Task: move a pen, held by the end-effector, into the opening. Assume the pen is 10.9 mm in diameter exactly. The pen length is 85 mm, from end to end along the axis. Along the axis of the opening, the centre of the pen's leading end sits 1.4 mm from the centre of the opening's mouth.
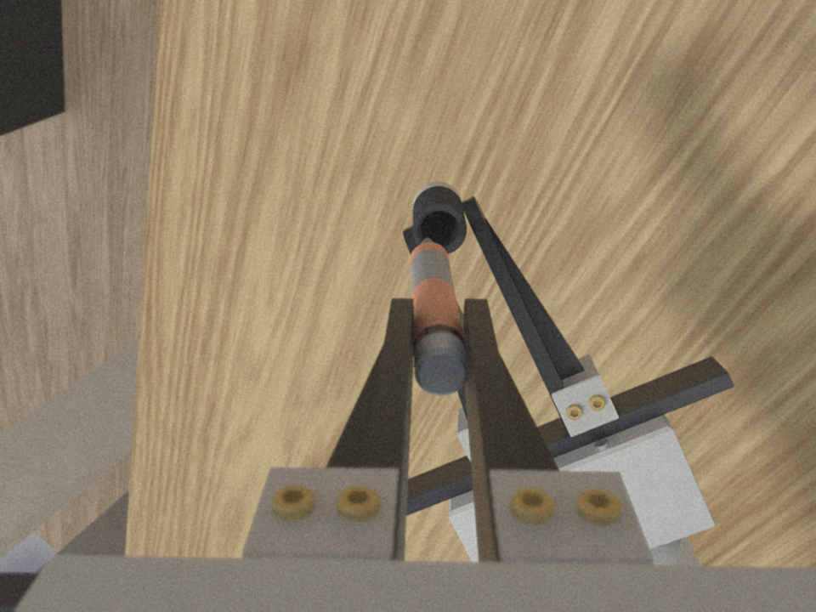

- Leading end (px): [426, 238]
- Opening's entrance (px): [439, 230]
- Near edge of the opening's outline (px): [438, 211]
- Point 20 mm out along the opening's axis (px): [441, 252]
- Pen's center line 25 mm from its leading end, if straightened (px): [427, 267]
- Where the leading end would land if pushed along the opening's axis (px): [426, 236]
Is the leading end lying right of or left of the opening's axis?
Left
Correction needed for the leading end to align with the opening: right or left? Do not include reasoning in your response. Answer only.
Right
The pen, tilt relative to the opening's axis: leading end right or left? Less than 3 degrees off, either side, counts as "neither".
neither
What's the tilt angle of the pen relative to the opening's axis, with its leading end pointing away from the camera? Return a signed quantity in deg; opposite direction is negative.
0
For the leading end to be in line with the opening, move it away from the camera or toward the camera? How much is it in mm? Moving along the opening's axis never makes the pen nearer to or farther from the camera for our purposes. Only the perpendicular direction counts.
Toward, 2 mm
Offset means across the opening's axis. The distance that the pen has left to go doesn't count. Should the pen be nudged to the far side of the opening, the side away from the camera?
No
